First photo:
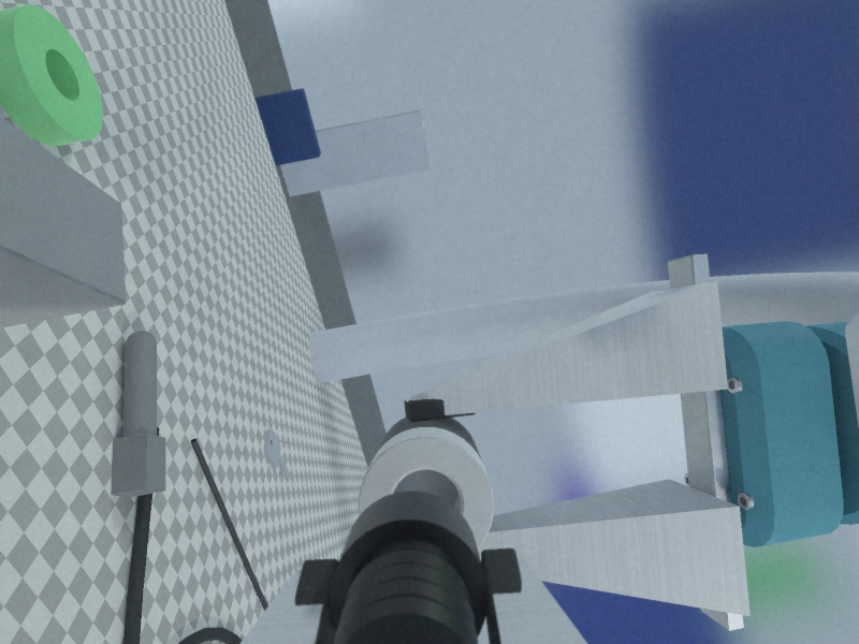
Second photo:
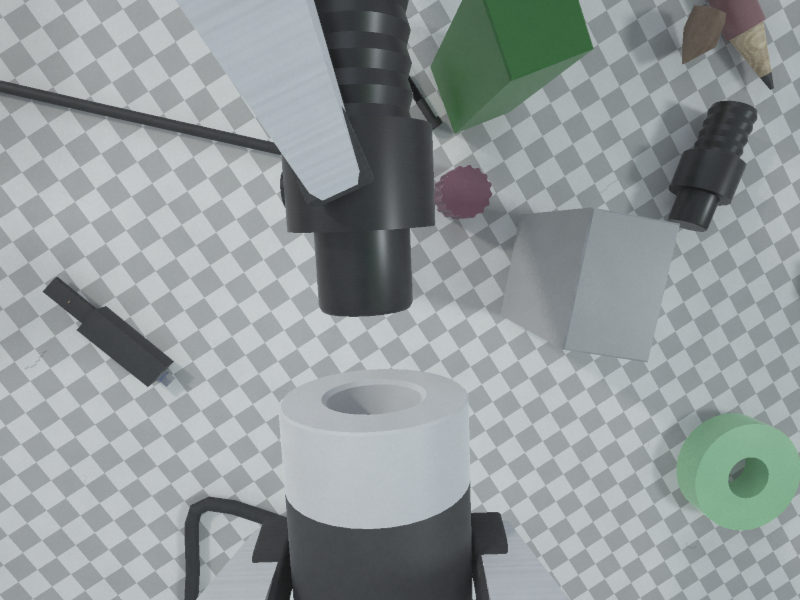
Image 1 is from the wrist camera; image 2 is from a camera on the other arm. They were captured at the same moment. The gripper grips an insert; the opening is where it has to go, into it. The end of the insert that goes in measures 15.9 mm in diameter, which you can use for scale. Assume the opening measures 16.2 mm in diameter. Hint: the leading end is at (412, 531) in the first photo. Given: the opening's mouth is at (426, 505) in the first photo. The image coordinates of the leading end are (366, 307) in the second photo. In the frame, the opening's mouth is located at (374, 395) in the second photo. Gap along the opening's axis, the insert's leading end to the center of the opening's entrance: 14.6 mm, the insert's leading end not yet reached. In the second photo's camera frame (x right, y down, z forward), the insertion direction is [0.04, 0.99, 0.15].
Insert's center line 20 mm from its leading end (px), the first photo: (410, 573)
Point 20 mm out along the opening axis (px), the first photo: (424, 536)
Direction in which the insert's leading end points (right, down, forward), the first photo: [-0.01, 0.03, 1.00]
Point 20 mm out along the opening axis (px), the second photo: (368, 277)
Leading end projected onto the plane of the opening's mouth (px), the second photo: (370, 390)
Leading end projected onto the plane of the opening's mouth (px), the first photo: (414, 509)
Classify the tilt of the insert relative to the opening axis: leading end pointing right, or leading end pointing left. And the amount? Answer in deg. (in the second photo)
0°
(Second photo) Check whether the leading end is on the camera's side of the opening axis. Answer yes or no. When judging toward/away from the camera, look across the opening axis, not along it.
No
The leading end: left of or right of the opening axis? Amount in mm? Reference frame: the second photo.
1 mm left
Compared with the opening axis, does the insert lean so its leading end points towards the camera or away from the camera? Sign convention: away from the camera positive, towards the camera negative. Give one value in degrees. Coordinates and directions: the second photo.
1
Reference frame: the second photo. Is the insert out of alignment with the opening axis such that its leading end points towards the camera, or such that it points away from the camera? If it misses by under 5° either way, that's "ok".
ok
